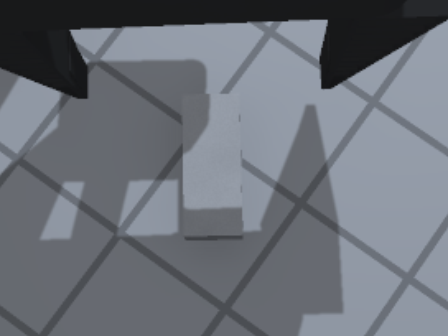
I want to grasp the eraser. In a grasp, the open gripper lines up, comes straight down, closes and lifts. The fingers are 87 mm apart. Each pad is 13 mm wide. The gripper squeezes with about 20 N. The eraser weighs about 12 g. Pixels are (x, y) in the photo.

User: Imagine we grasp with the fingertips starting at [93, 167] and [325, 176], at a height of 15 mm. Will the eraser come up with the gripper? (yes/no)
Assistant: no
